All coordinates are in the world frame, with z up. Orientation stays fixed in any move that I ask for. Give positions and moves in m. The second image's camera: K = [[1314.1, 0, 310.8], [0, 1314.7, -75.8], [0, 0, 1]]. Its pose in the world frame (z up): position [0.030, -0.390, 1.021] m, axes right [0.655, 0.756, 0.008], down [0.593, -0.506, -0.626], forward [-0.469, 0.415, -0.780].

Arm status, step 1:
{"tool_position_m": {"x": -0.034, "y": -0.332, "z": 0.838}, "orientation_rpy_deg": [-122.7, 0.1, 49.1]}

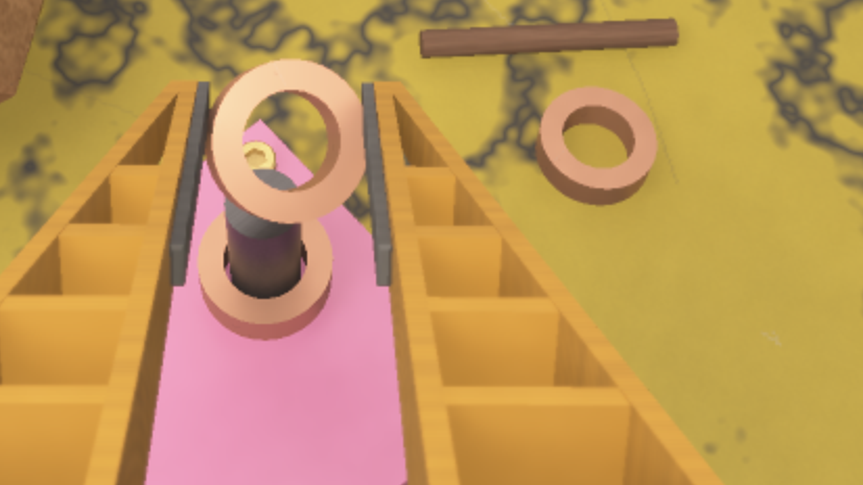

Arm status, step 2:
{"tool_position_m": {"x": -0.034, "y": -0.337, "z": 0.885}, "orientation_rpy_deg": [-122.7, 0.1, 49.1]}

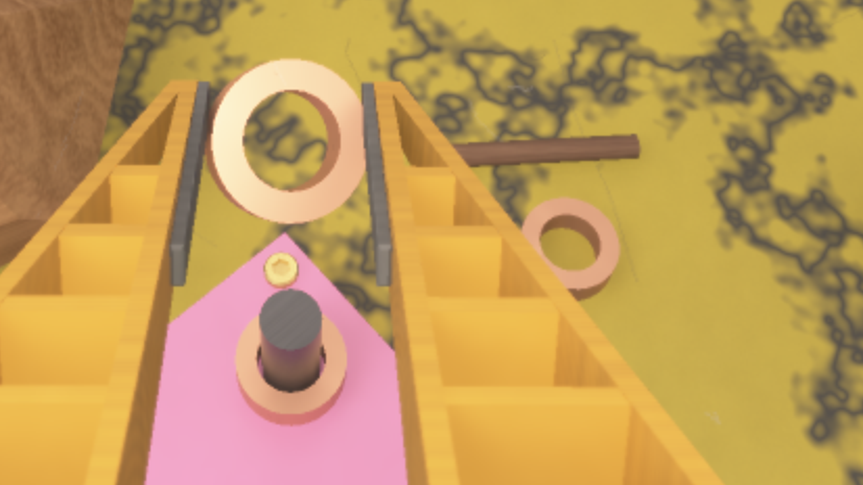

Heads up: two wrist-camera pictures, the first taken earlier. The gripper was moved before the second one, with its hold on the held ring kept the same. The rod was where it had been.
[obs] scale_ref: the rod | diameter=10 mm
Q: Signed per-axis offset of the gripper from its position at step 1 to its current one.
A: {"x": 0.000, "y": -0.005, "z": 0.047}
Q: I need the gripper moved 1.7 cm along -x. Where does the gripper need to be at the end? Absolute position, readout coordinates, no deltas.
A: {"x": -0.051, "y": -0.337, "z": 0.885}
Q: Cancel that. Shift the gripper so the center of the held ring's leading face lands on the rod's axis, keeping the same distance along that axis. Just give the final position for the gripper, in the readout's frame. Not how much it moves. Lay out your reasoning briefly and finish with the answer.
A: Now at {"x": -0.034, "y": -0.337, "z": 0.885}
Move by {"x": -0.002, "y": 0.003, "z": 0.000}
x: -0.034 - 0.002 = -0.036
y: -0.337 + 0.003 = -0.334
z: 0.885 + 0.000 = 0.885
Final answer: {"x": -0.036, "y": -0.334, "z": 0.885}
